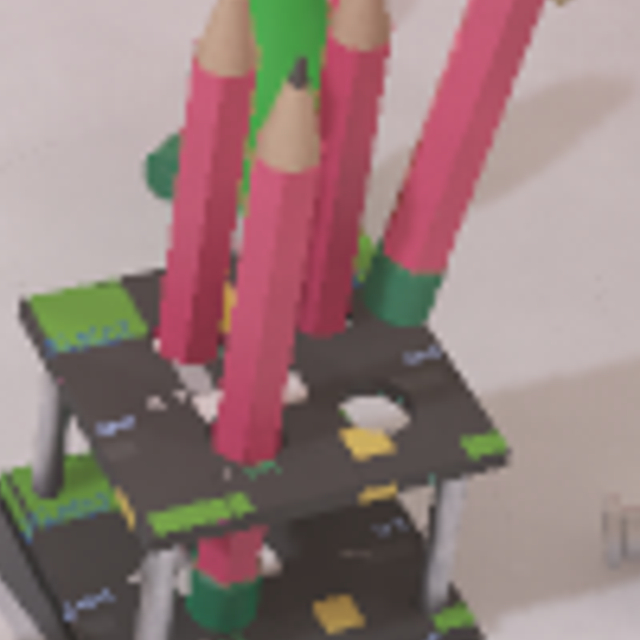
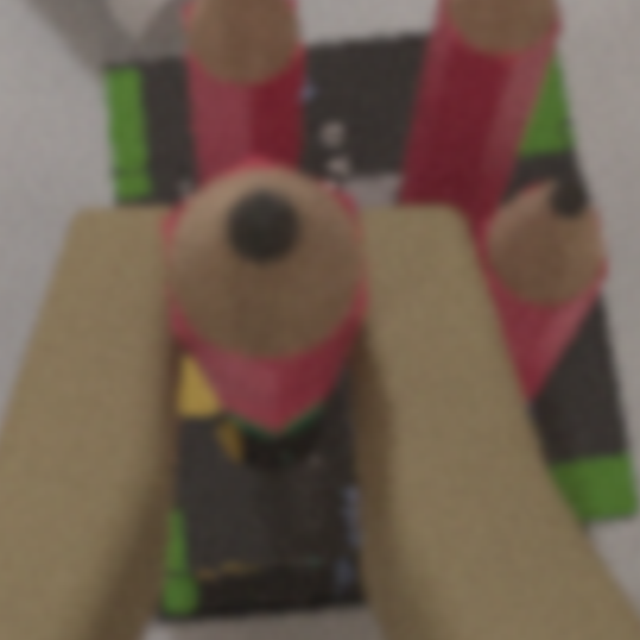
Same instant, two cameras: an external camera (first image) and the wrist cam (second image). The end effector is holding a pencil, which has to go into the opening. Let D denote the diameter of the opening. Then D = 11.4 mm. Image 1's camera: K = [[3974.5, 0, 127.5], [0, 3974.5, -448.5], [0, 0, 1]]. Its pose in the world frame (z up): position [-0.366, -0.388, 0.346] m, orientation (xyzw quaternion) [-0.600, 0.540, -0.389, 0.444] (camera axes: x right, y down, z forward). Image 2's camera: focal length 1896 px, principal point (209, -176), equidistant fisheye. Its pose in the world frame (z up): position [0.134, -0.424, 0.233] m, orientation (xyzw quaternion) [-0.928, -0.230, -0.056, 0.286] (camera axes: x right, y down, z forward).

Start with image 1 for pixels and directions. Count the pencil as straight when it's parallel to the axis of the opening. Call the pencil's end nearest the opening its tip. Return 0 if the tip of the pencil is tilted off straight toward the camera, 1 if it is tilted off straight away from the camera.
0
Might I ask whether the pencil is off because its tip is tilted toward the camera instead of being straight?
Yes
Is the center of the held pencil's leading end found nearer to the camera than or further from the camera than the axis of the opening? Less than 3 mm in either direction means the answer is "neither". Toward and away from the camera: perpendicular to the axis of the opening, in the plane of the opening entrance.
neither
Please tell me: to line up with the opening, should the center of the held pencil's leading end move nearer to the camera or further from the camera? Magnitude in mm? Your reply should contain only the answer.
0 mm
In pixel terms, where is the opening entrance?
(377, 405)
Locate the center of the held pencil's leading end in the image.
(394, 306)
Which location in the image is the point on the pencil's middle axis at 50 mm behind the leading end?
(492, 39)
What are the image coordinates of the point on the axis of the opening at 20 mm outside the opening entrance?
(393, 305)
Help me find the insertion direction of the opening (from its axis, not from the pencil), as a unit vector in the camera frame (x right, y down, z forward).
[-0.09, 0.85, 0.52]
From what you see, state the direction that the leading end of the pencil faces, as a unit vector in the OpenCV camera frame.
[-0.25, 0.84, 0.48]
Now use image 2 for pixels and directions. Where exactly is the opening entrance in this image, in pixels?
(270, 420)
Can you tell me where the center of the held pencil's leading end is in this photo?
(270, 379)
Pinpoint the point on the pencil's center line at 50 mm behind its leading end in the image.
(268, 335)
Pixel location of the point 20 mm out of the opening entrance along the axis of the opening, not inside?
(271, 379)
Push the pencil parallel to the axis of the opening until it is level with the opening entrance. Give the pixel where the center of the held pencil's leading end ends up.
(269, 420)
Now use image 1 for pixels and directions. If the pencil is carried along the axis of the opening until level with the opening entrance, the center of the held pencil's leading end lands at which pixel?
(377, 405)
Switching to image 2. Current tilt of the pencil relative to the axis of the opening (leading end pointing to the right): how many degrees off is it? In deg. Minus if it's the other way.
0.5
